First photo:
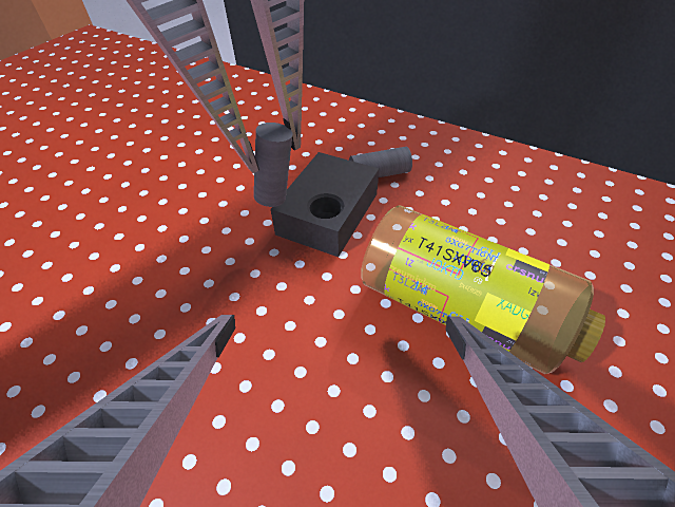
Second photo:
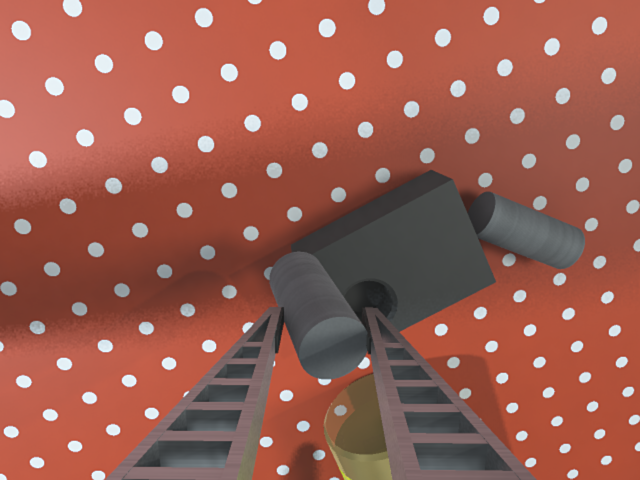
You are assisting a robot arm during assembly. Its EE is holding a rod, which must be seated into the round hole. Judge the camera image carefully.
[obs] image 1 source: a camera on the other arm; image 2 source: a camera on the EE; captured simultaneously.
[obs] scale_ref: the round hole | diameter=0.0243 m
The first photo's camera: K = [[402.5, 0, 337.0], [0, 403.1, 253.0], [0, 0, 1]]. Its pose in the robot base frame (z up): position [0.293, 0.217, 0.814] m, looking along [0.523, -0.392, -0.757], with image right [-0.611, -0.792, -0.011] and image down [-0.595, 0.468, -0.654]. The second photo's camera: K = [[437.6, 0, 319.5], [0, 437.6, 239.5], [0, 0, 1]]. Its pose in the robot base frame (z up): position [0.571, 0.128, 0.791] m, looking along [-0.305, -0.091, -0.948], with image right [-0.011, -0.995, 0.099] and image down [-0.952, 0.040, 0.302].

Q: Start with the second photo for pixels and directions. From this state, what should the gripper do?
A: Swing the rod's back end 9° left and 7° towards the camera, pivoting on its tip. Move the rod 27 mm right and 30 mm away from the camera. Then push it straight in.

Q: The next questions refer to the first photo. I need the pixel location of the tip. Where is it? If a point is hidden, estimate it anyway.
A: (269, 196)

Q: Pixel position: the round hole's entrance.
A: (325, 205)

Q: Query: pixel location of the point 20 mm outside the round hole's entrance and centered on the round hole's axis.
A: (324, 185)

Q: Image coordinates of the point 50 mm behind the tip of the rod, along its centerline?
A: (274, 135)

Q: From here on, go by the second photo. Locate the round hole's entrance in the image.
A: (368, 306)

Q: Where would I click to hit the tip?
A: (296, 277)

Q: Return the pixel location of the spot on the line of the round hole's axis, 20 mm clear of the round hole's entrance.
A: (377, 327)

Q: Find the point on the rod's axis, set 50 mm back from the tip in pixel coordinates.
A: (332, 344)

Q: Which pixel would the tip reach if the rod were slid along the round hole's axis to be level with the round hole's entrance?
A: (295, 266)

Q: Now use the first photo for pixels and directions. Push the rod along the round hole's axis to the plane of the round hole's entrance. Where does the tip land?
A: (272, 209)

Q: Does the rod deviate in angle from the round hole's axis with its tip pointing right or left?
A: left

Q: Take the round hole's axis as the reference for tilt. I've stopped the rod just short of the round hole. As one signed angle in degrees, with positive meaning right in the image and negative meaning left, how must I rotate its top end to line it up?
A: -11°

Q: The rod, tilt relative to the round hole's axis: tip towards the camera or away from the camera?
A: towards

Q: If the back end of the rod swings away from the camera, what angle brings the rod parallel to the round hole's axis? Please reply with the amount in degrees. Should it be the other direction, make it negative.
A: -2
